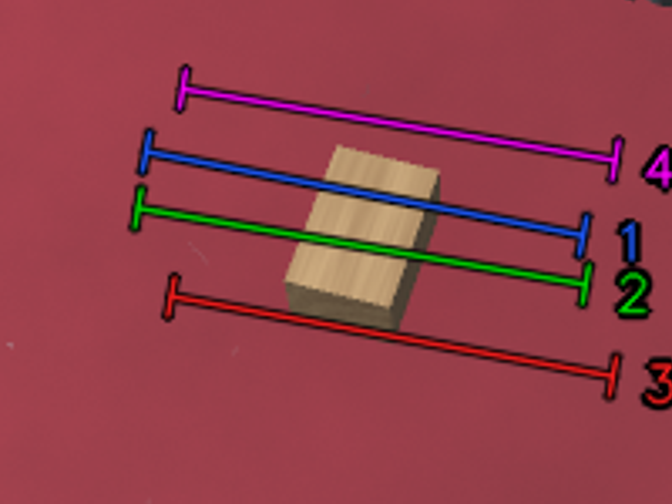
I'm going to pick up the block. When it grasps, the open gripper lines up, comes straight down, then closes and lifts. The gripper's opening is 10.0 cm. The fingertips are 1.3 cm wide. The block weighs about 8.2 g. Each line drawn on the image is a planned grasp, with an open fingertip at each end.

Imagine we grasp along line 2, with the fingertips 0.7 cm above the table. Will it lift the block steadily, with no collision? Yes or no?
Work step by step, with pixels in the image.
Open fingertips: (138, 208) and (585, 284)
Way in: clear.
The fingers overlap it by 1.0 cm from their tips.
Width at the pads: 2.3 cm
Once gripped, the pads press on it head-on.
Weight: about 8.2 g
Center of mass: (365, 244), 0.0 cm horizontally from the middle of where it's gripped
The pads can hold that.
Answer: Yes
